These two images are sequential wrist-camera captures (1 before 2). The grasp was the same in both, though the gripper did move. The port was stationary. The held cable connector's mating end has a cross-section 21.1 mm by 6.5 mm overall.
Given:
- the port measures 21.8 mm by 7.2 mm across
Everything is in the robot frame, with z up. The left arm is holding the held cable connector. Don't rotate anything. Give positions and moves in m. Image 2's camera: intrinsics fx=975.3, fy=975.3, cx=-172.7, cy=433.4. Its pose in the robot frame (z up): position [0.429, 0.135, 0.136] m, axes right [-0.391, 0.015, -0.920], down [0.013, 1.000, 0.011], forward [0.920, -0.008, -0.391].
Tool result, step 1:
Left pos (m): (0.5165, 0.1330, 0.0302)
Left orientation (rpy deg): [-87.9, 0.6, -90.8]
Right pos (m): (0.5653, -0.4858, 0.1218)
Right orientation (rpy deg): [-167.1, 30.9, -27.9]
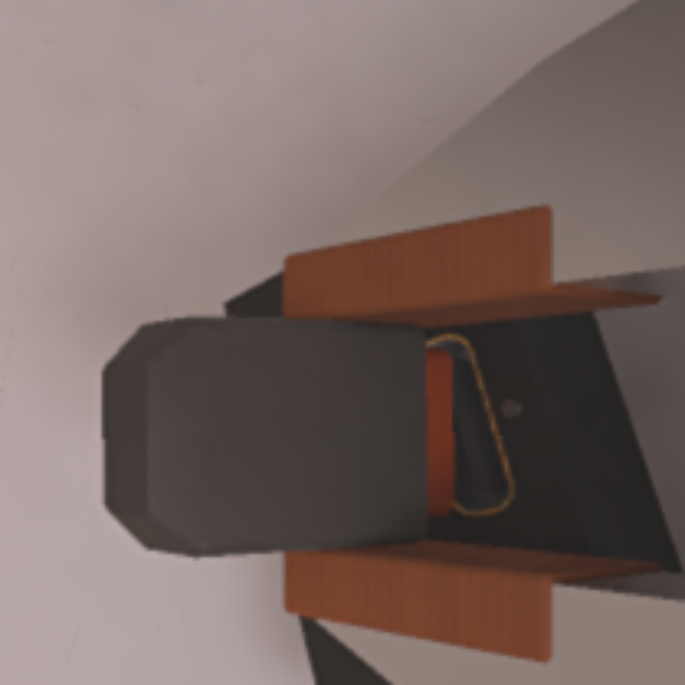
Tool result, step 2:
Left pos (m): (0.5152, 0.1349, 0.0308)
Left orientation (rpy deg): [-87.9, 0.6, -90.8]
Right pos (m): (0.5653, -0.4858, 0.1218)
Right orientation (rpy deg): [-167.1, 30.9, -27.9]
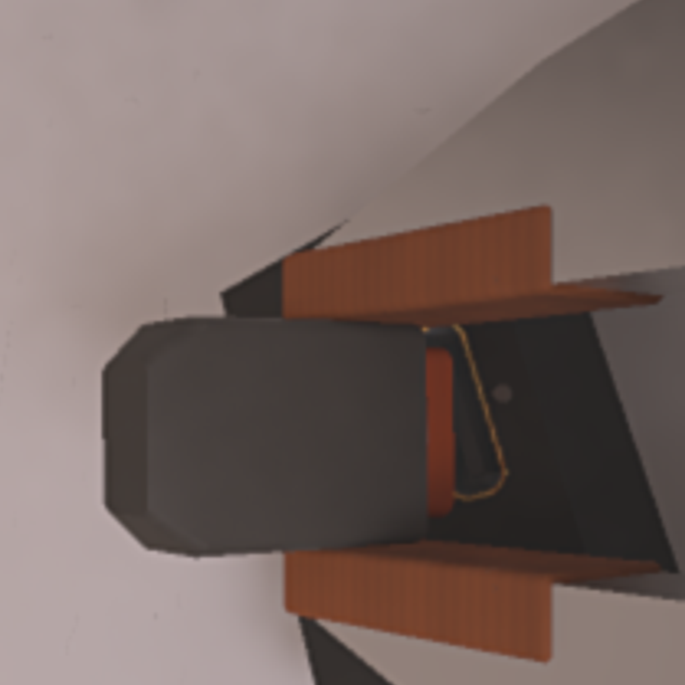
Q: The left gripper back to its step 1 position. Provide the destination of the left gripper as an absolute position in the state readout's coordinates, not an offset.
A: (0.5165, 0.1330, 0.0302)
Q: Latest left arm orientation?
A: [-87.9, 0.6, -90.8]
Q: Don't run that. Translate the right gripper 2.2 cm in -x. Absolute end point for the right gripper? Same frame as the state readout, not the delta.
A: (0.5433, -0.4858, 0.1218)
